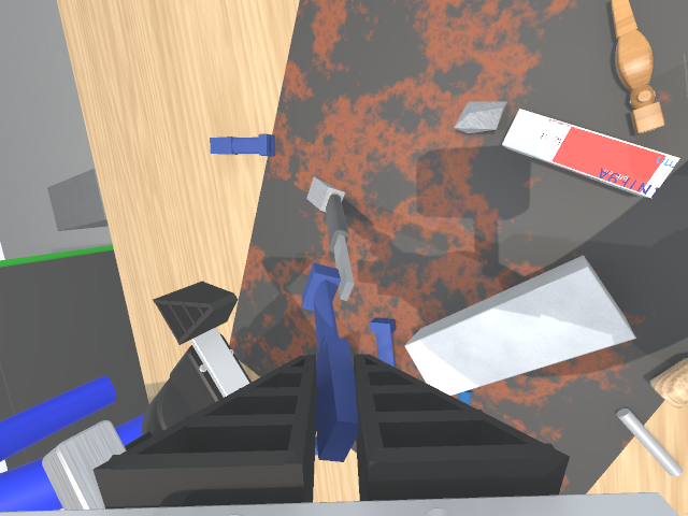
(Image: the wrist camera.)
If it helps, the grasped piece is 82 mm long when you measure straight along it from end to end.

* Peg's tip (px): [346, 291]

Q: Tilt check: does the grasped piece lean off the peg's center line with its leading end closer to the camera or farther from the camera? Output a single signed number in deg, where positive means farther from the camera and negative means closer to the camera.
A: -1

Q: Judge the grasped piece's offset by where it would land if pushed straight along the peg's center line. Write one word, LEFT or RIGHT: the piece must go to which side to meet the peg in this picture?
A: RIGHT

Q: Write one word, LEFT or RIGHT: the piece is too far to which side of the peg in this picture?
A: LEFT

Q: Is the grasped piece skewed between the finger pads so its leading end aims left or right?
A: Left

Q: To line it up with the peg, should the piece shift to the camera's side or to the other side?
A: the other side
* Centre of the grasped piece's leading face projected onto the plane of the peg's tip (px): [319, 280]
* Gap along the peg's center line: 2.8 mm
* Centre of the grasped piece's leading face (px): [319, 282]
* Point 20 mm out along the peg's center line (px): [350, 315]

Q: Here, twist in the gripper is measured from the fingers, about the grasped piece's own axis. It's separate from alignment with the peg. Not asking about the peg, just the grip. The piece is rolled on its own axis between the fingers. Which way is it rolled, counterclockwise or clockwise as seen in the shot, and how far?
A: Clockwise, 19°

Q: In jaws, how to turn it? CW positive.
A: -19°
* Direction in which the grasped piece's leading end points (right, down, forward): [-0.13, -0.45, 0.88]

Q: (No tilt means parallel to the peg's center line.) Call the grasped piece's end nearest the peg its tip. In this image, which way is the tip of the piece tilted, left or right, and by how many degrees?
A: Left, 3 degrees
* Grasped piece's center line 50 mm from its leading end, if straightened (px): [321, 355]
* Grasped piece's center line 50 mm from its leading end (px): [329, 357]
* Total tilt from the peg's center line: 3°
